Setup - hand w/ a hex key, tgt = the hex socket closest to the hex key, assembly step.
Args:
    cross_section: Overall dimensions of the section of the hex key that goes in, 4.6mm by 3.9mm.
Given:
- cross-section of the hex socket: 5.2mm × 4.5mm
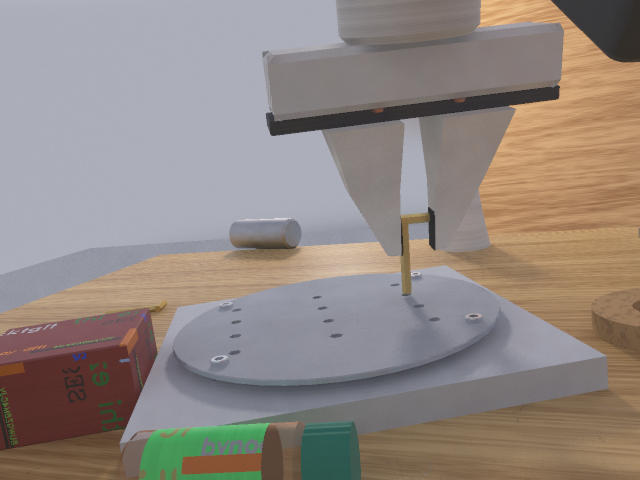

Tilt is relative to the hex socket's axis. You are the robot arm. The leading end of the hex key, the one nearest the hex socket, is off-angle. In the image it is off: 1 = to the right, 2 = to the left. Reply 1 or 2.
2
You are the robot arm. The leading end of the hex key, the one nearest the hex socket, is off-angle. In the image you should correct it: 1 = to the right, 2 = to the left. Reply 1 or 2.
1
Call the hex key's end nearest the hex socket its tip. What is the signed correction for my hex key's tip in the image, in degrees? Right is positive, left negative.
3.0°
